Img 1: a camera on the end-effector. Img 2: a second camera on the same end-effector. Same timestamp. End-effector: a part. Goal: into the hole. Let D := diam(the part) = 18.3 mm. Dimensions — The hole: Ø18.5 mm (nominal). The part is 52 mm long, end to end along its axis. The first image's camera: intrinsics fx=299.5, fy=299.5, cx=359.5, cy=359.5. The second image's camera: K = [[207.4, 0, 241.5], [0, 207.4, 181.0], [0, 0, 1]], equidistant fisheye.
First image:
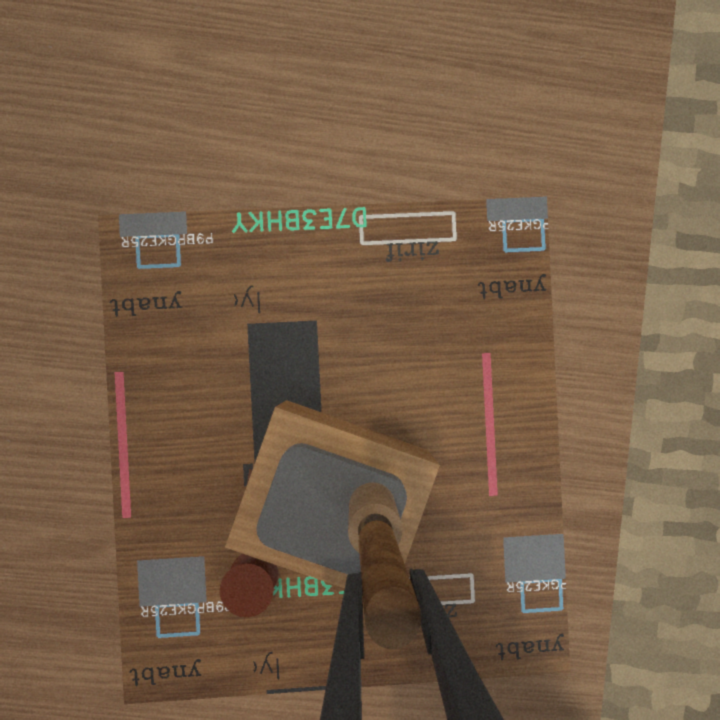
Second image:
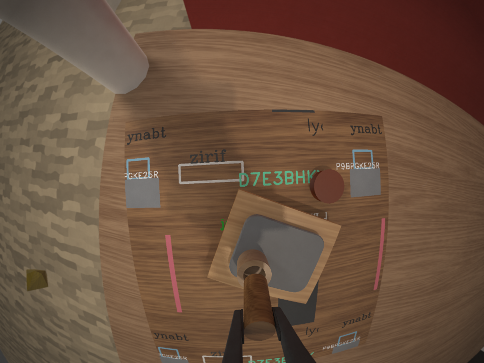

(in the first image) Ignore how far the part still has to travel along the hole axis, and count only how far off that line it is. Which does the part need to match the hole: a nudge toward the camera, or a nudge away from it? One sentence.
It needs a nudge away from the camera.

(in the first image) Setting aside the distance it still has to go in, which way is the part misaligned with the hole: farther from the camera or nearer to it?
Nearer

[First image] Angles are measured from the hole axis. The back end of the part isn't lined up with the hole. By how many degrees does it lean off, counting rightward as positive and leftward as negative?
+2°

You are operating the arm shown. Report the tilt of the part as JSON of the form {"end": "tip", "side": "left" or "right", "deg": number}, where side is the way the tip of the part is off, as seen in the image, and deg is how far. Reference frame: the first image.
{"end": "tip", "side": "left", "deg": 2}

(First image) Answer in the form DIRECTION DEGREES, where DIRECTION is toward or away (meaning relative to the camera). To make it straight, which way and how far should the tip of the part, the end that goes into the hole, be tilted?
toward 7

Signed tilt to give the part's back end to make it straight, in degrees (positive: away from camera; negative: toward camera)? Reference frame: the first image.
+7°
